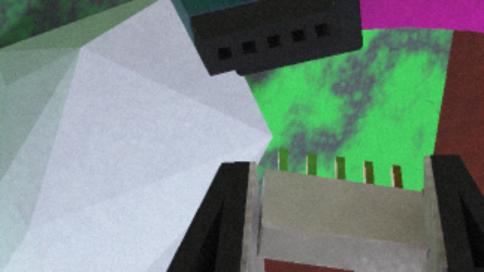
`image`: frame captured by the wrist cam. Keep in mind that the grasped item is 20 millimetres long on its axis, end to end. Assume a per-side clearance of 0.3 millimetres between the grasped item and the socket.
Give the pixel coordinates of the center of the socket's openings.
(274, 42)

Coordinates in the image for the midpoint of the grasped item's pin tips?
(339, 160)

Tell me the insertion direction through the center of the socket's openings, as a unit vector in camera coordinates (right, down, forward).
[-0.30, -0.47, 0.83]

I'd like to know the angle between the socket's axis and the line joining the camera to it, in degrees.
26°

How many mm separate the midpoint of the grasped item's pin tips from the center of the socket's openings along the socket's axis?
26.0 mm

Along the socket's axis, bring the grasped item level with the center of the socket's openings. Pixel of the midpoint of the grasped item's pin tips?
(285, 77)

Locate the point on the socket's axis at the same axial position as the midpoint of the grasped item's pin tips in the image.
(327, 121)

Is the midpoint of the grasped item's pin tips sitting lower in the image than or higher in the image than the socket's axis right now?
Lower

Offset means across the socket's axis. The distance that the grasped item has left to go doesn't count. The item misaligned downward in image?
Yes

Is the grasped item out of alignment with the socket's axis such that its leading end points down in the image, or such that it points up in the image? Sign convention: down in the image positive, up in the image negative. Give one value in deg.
-2

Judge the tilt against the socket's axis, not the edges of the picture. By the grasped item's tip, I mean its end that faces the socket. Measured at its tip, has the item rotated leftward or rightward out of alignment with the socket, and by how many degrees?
Rightward, 16°

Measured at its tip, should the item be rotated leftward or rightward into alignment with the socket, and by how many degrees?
Leftward, 16°

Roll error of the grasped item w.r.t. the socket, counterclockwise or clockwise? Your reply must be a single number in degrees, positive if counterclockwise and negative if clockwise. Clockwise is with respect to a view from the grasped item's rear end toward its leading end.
-17

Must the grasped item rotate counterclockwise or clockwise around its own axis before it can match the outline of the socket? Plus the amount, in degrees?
Counterclockwise, 17°

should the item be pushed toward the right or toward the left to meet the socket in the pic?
toward the left

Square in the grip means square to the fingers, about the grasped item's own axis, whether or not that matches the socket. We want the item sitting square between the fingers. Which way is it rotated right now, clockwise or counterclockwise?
Right now it's rotated clockwise, by 12°.

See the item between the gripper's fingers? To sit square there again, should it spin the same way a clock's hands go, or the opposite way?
It should spin the opposite way to a clock's hands, by 12°.

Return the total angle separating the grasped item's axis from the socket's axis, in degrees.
16°
